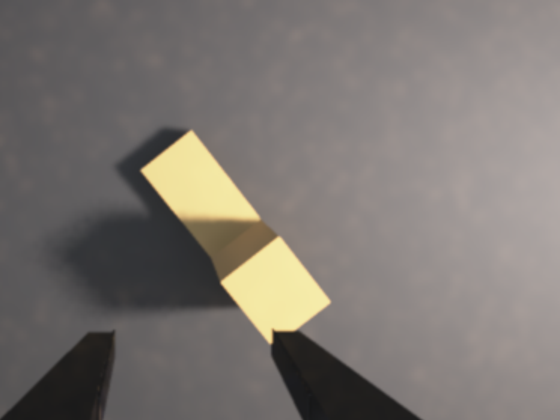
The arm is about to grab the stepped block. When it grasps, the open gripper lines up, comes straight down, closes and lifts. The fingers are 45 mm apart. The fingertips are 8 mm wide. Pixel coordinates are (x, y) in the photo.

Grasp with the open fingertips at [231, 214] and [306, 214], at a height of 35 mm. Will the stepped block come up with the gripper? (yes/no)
no
